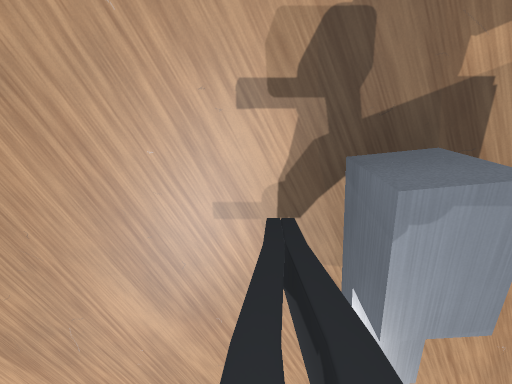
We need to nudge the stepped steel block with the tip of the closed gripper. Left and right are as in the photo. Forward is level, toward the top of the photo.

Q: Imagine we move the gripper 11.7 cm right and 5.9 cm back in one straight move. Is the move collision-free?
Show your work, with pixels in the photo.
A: Path of the gripper's tip: [279, 238] to [479, 328]
Height above the table: 2.2 cm to 2.2 cm
After 3.3 cm, a finger hits the stepped steel block at [387, 287].
Answer: No.
